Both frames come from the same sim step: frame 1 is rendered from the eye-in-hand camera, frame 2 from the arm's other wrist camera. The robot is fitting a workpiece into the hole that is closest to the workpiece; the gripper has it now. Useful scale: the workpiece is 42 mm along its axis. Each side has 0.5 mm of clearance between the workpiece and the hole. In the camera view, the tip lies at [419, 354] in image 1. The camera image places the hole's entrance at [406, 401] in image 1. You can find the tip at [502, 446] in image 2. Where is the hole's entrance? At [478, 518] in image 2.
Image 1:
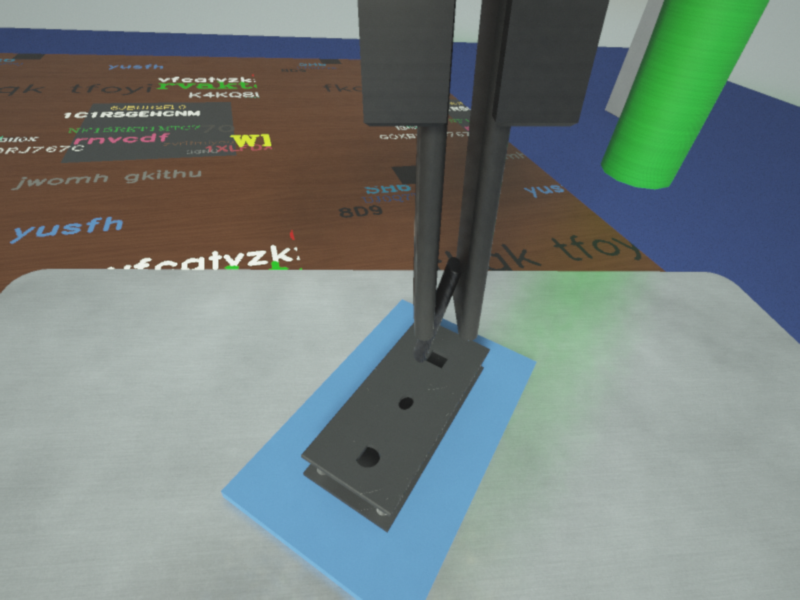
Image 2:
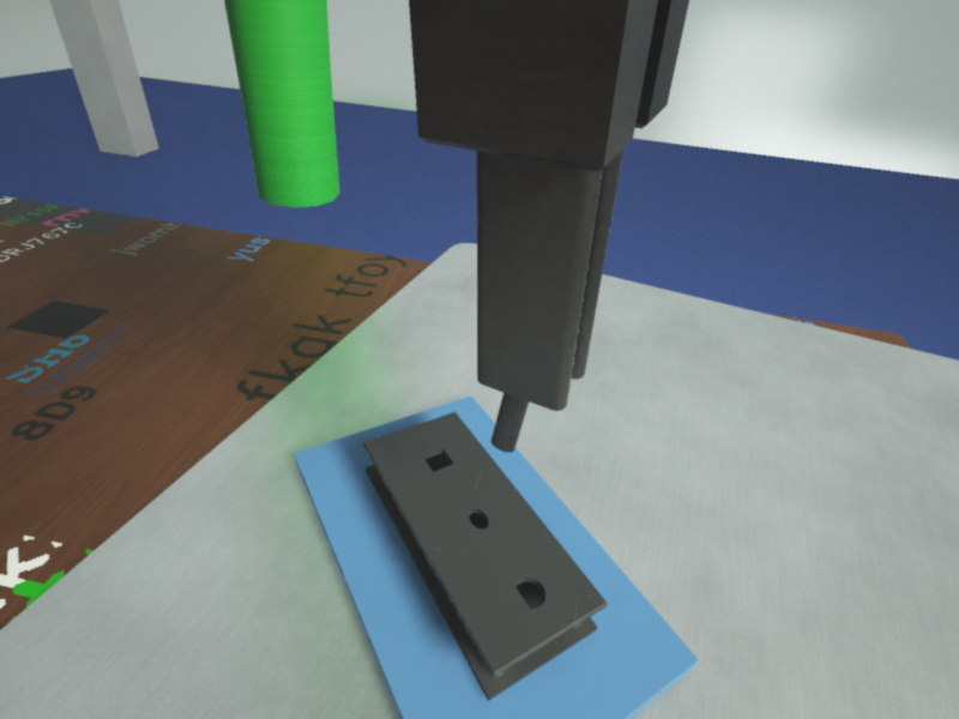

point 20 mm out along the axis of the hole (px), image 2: [484, 476]
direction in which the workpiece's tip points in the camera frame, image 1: [-0.21, 0.69, 0.70]
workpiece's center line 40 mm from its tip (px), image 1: [453, 270]
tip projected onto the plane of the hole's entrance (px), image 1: [409, 409]
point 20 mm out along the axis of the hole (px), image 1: [411, 371]
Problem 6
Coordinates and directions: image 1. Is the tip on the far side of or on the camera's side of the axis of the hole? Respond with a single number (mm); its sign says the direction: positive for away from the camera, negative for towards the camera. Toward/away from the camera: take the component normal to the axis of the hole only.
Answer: -3.6
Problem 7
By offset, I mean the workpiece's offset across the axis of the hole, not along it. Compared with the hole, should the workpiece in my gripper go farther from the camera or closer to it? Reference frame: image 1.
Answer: It should go farther from the camera.
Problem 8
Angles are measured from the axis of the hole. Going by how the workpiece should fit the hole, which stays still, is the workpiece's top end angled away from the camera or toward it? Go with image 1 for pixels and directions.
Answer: The top end is angled 2.3 degrees toward the camera.
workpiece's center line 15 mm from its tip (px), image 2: [514, 403]
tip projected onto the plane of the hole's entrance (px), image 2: [491, 521]
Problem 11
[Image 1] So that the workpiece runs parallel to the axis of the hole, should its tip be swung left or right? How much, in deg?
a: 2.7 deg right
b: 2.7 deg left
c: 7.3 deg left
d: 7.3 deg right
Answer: d
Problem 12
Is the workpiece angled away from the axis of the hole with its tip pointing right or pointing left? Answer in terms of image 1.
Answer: left
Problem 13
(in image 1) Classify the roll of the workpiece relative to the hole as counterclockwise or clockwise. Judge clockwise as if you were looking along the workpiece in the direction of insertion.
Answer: counterclockwise
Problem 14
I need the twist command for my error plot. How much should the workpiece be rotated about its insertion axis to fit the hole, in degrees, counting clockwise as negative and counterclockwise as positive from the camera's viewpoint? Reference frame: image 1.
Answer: -30.8°
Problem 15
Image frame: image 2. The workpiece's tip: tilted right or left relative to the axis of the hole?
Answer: left
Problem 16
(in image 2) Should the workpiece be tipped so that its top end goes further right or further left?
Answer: left
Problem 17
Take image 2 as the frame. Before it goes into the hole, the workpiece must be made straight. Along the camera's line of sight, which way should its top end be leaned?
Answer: Toward the camera
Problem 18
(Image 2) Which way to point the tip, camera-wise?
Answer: Away from the camera.
